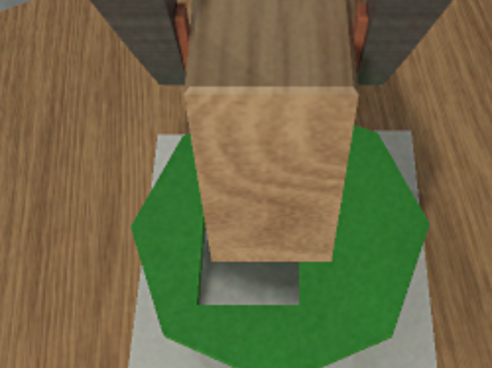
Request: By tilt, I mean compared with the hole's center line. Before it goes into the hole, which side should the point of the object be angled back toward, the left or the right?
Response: It should be angled back toward the right.

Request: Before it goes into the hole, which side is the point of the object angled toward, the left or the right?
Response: It's angled toward the left.

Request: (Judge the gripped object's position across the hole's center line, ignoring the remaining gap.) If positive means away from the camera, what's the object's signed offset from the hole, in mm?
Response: -8 mm

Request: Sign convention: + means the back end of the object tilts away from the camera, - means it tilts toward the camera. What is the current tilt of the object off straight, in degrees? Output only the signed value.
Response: +2

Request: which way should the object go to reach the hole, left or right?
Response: left

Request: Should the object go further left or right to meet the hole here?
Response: left
